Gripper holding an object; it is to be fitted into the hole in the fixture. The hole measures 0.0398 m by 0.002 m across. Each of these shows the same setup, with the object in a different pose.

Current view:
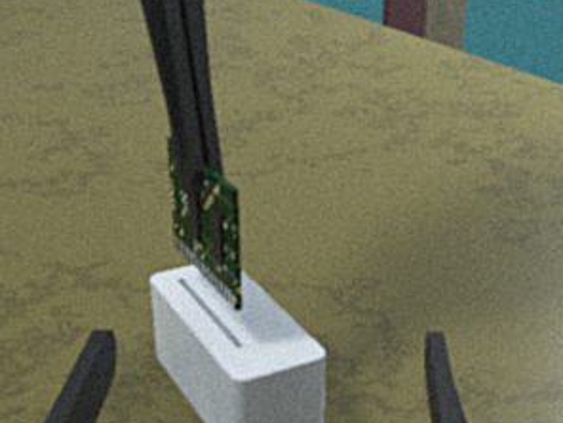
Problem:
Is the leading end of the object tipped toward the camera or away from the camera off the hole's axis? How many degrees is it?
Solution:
0.0 degrees
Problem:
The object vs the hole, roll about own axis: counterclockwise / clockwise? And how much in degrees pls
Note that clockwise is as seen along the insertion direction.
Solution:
0.0 degrees
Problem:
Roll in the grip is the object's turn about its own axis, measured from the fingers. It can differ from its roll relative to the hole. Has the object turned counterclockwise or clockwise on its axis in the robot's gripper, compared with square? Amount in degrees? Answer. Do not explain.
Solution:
0.0 degrees
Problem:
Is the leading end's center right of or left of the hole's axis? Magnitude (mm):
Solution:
0.0 mm
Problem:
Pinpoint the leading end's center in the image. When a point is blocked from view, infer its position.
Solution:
(206, 276)
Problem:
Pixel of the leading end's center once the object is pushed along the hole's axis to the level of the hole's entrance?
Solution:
(208, 310)

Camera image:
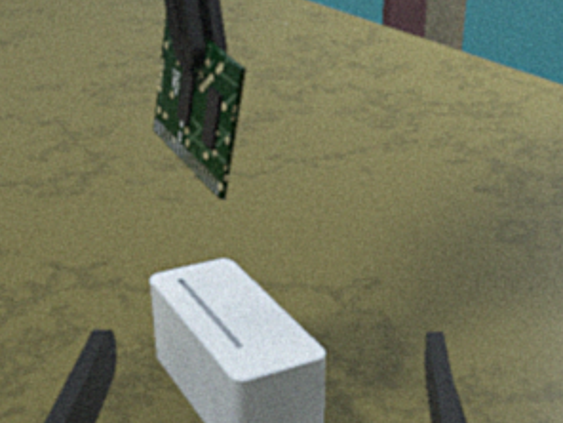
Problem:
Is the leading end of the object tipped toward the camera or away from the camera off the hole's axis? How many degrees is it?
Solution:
away, 2.6 degrees
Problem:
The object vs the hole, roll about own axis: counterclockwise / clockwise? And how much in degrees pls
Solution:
counterclockwise, 2.1 degrees
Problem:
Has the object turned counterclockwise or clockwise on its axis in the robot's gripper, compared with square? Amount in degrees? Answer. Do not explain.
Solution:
clockwise, 2.7 degrees
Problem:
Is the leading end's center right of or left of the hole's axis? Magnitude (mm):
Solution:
left, 3.1 mm
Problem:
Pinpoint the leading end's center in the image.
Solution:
(187, 163)
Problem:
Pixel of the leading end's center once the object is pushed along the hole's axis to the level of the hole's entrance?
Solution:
(195, 299)
